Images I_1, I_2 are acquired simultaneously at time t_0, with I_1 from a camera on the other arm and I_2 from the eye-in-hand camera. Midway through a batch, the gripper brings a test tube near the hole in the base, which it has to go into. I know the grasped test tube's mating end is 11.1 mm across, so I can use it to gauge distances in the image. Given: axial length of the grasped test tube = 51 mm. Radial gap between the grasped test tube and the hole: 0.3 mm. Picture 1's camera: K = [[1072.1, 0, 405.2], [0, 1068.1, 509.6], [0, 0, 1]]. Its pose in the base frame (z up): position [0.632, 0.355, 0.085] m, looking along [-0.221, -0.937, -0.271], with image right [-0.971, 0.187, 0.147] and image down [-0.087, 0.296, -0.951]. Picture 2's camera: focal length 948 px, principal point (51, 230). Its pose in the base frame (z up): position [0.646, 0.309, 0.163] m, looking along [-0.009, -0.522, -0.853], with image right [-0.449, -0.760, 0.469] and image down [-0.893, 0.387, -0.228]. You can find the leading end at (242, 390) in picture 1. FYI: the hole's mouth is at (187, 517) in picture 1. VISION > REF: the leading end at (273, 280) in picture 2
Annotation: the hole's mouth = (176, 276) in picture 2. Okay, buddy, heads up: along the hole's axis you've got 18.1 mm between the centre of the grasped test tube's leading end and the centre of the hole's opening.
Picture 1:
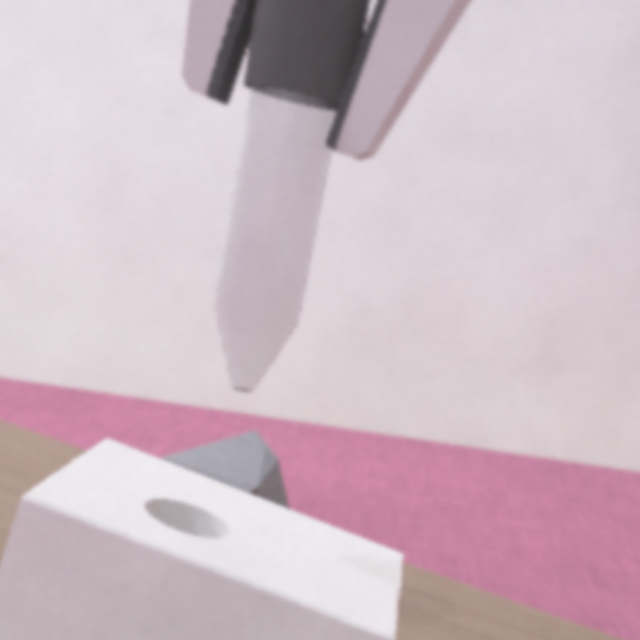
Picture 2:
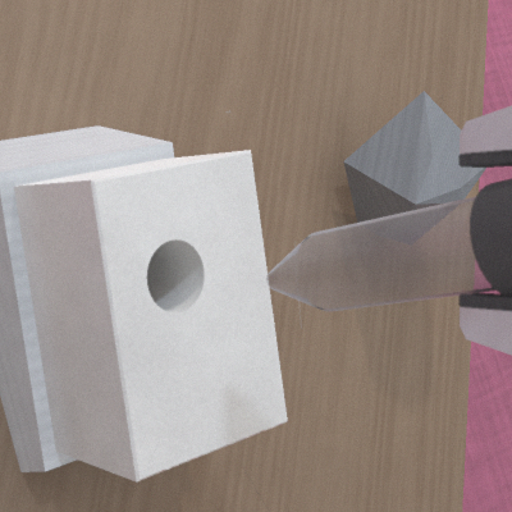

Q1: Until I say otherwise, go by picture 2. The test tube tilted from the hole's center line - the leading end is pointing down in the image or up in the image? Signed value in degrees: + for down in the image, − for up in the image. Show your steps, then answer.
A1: Leading end at (273, 280)
30 mm back along its center line: (453, 249)
If it were straight, that would be at (454, 291)
The difference has a component of 42.6 px up in the image
At about 8.38 px/mm, that's 42.6 / 8.38 = 5.1 mm
Its back end leans asin(5.1 / 30) = 10° that way, so its leading end points down in the image
=> 10

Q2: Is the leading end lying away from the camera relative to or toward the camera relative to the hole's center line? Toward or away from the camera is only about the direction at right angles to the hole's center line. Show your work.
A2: Picture 2: leading end at (273, 280), hole at (176, 276)
Picture 1: leading end at (242, 390), hole at (187, 517)
Let g be the gap along the axis, d the offset away from picture 2's camera, and s the offset downward in picture 2
s ≈ -0.3 mm
In picture 2 it looks 14.1 mm out along the axis: 0.63 g + 0.78 d = 14.1
In picture 1 it looks 18.2 mm out along the axis: 0.94 g + 0.31 d - 0.12 s = 18.2
Solving: g = 18.2 mm, d = 3.4 mm
=> Away
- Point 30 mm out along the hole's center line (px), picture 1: (264, 305)
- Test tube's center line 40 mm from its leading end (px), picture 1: (301, 72)
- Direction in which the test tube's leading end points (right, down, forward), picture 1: [-0.22, 0.95, 0.23]
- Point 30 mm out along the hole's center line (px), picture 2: (318, 285)
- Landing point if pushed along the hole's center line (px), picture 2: (193, 275)
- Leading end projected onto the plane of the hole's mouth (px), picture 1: (197, 512)

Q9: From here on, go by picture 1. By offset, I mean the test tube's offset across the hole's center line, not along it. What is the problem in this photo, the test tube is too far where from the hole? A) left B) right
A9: B

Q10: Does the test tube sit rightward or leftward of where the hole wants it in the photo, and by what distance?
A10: Rightward, 1.0 mm
